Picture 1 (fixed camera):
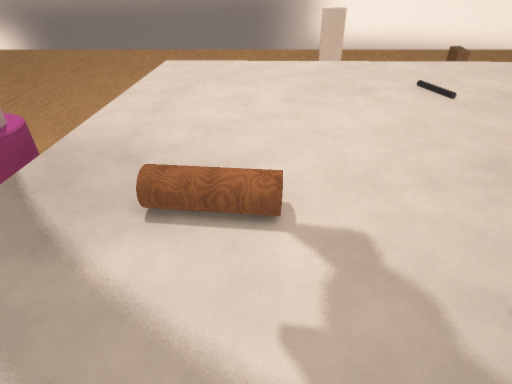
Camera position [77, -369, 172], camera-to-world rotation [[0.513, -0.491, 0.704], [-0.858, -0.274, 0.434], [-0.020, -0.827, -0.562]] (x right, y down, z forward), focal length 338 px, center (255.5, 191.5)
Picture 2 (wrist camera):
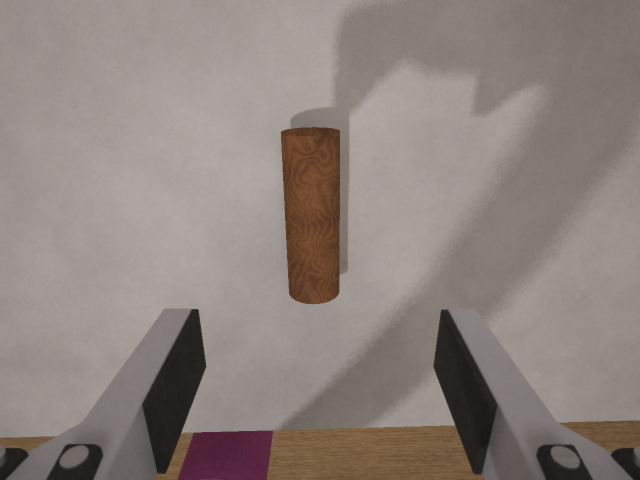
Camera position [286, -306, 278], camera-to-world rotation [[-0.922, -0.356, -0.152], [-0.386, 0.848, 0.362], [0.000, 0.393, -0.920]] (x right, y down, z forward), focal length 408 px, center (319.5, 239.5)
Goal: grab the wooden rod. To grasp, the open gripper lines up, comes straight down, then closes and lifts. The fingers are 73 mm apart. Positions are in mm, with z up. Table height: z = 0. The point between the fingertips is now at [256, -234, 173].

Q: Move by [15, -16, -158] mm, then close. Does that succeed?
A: Yes.
